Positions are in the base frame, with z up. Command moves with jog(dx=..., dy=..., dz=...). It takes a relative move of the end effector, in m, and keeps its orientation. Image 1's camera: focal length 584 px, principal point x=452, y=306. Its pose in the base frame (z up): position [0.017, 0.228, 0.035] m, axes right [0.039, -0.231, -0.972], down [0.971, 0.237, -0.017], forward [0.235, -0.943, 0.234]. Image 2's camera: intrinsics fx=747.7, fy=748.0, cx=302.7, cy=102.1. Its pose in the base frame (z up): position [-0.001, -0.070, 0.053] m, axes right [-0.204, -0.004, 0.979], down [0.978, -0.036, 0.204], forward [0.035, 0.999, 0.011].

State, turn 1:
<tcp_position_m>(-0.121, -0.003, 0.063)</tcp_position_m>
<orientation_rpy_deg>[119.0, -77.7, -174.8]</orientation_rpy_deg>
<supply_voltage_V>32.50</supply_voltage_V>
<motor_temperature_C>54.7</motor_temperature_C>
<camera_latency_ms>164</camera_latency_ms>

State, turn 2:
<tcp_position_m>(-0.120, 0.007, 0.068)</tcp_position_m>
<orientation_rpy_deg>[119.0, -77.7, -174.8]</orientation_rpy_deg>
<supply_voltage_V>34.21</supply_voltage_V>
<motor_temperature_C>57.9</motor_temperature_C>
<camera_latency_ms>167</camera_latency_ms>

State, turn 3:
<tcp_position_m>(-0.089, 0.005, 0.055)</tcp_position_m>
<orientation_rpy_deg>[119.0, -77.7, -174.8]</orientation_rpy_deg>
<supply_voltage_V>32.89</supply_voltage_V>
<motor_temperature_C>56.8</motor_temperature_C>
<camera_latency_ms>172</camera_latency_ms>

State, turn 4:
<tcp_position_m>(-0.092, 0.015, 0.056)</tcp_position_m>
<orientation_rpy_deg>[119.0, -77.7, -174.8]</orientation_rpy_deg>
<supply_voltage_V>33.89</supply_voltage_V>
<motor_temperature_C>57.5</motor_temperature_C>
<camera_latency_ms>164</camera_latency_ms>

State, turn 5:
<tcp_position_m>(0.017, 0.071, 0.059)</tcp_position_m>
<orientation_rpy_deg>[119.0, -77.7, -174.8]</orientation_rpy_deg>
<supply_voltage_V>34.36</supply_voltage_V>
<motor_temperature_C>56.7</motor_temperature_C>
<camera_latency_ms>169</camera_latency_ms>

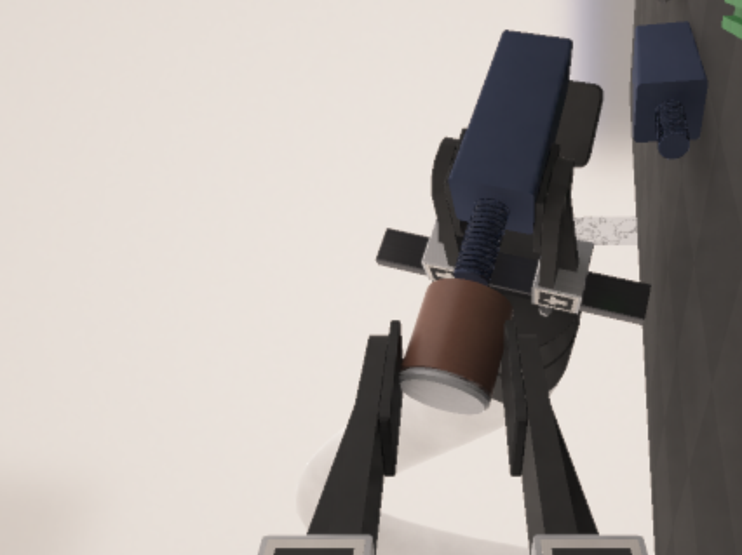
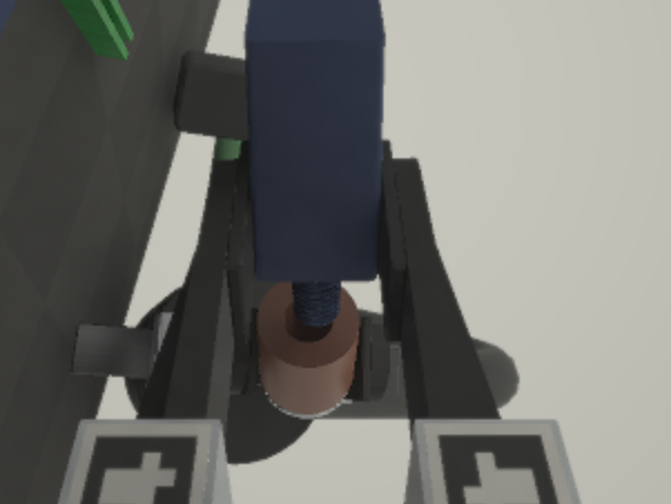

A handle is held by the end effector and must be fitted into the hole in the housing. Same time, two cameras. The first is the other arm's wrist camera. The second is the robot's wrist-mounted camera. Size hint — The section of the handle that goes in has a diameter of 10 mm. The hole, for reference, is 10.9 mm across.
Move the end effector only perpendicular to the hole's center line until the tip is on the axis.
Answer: jog(dx=-0.001, dy=0.001, dz=-0.002)

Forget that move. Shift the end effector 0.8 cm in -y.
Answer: jog(dx=0.000, dy=-0.008, dz=0.000)
